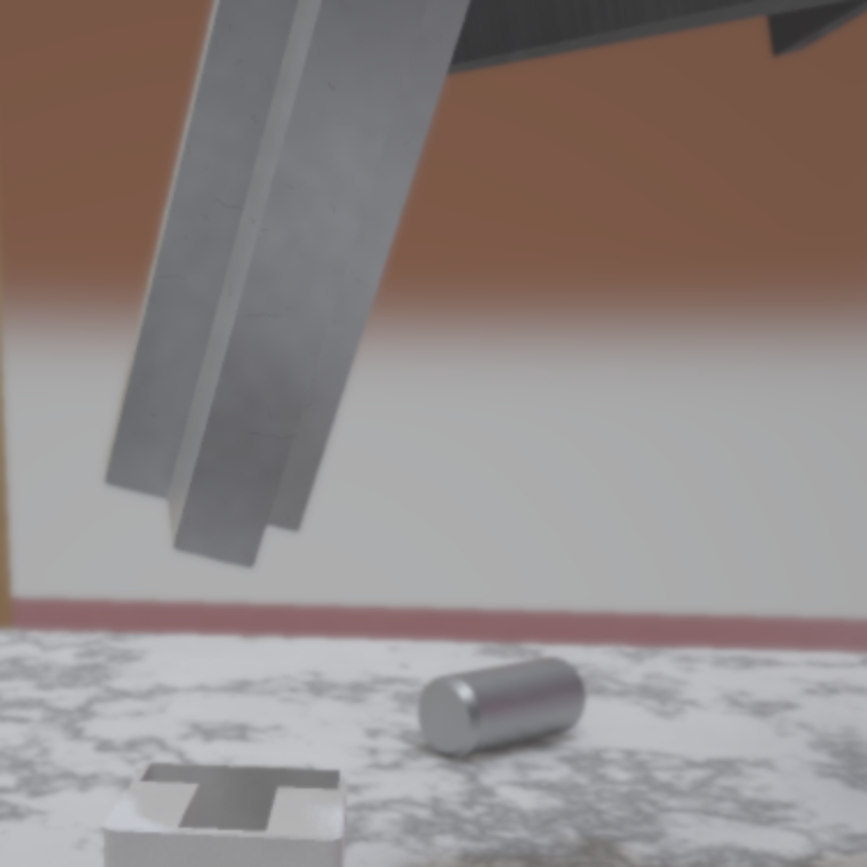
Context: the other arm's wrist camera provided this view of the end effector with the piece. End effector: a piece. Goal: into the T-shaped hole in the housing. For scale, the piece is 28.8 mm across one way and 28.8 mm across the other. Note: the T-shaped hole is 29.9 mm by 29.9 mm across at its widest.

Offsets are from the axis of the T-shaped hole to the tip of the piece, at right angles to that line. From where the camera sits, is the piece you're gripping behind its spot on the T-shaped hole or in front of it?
Behind
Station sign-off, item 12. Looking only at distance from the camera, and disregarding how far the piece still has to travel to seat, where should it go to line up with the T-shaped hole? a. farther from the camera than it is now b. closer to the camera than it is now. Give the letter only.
b
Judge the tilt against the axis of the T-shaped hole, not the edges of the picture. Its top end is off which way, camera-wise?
Toward the camera.
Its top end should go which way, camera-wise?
Away from the camera.
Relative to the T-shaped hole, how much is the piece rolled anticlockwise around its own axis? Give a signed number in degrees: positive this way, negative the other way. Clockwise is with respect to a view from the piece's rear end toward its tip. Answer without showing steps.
14
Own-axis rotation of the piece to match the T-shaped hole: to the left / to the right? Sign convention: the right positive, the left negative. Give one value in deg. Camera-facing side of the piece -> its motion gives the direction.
-14
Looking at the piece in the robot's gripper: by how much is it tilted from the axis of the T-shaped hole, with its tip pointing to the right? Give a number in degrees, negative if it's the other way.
-15
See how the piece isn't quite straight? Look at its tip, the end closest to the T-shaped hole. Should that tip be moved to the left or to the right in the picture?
Right
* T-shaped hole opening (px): (234, 795)
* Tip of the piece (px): (205, 524)
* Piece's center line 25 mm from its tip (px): (255, 345)
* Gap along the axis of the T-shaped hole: 38.6 mm
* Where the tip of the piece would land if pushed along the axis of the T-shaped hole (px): (204, 789)
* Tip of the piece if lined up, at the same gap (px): (236, 526)
